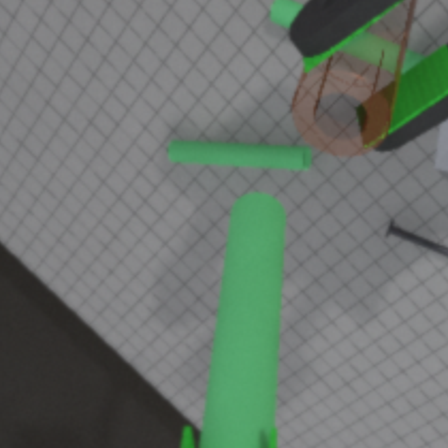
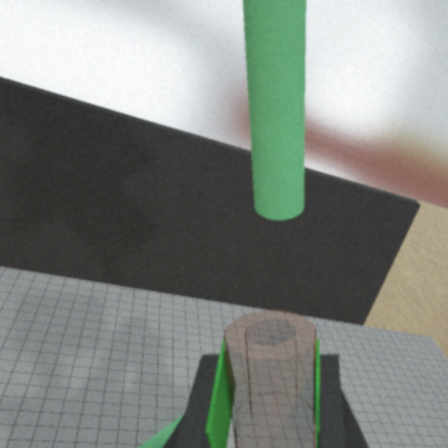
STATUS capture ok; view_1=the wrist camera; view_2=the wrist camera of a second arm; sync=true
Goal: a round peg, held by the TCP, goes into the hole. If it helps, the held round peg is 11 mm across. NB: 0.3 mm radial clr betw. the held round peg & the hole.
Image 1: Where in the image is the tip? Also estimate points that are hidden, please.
(258, 214)
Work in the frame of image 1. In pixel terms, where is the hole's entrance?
(340, 117)
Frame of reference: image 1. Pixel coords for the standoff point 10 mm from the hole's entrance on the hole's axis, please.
(331, 148)
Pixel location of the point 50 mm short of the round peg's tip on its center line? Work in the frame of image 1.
(241, 396)
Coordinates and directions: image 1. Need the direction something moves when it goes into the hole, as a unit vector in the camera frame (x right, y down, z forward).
[0.19, -0.82, 0.54]
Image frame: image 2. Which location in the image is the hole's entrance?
(270, 331)
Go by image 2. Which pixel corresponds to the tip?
(279, 209)
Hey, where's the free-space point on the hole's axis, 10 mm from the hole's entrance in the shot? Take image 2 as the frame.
(268, 291)
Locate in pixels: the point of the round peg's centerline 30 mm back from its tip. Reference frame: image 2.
(276, 65)
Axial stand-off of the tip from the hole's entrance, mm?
24 mm
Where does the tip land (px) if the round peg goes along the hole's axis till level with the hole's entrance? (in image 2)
(282, 302)
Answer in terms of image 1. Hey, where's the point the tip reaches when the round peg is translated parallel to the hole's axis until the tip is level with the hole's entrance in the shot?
(283, 137)
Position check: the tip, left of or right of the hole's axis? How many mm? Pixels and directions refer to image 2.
right, 3 mm
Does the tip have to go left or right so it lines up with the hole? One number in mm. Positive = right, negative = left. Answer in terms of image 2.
-3
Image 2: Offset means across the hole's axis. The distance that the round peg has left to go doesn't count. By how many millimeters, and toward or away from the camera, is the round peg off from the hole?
14 mm away from the camera.
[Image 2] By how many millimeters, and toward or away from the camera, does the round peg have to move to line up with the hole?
14 mm toward the camera.
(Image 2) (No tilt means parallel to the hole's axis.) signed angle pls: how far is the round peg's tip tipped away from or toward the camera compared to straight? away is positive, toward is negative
+14°
